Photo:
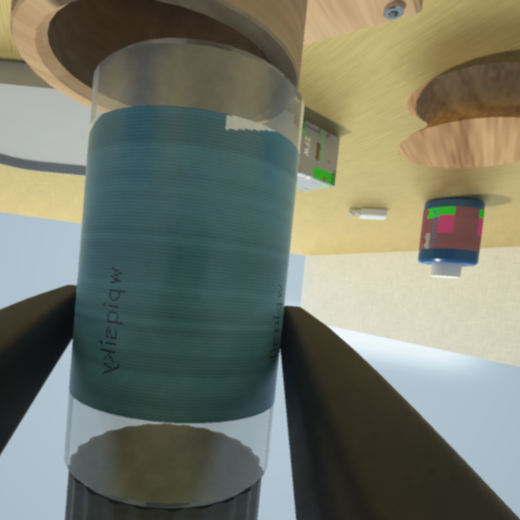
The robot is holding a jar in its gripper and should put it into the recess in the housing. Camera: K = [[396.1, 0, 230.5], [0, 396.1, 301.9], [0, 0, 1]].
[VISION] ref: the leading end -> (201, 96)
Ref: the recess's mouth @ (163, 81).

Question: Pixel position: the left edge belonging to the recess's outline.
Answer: (51, 61)
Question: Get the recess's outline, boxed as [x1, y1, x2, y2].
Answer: [47, 6, 268, 124]
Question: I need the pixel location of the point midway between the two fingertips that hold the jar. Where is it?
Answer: (184, 310)
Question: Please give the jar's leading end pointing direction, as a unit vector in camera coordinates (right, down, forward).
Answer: [0.10, -0.99, -0.05]
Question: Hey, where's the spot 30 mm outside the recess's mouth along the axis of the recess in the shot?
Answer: (151, 223)
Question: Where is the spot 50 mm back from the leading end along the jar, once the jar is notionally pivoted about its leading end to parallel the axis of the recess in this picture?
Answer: (180, 330)
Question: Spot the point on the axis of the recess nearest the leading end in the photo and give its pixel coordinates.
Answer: (162, 92)
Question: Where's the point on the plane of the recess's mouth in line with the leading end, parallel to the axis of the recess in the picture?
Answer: (202, 84)
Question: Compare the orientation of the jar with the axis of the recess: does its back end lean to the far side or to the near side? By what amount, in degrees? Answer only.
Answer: 0.0°
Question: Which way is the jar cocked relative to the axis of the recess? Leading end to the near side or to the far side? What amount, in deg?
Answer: 0.0°
